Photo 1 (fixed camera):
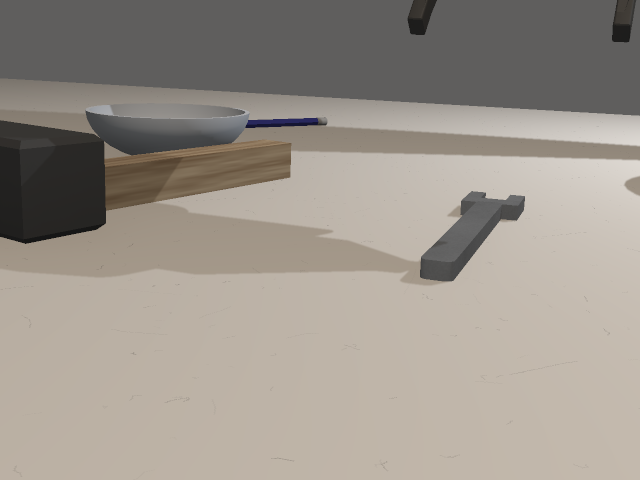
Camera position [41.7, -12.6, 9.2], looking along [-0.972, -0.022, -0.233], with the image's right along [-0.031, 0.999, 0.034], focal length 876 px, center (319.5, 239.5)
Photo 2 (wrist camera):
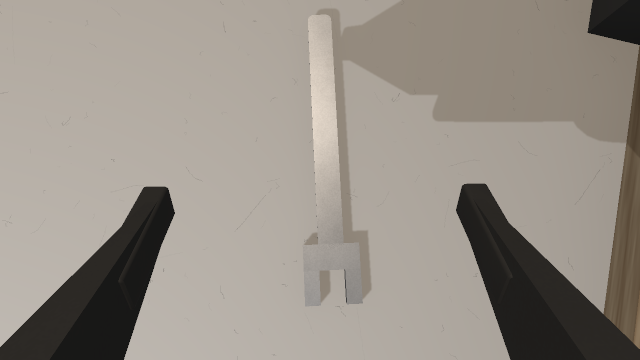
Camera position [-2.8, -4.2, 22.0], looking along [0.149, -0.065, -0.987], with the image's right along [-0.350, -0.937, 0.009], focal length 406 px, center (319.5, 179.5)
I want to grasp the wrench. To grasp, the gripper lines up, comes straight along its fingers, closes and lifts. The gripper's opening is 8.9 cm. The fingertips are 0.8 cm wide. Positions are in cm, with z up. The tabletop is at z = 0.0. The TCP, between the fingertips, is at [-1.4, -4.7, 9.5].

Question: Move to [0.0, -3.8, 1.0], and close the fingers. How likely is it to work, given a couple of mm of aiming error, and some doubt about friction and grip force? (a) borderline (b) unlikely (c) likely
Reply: a

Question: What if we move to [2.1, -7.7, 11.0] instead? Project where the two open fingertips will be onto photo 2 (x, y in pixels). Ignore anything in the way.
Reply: [216, 46] and [521, 44]

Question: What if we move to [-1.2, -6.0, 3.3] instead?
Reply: [244, 201] and [437, 199]

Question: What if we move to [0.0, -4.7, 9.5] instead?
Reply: [158, 156] and [439, 154]

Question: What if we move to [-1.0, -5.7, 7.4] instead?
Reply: [214, 186] and [458, 184]
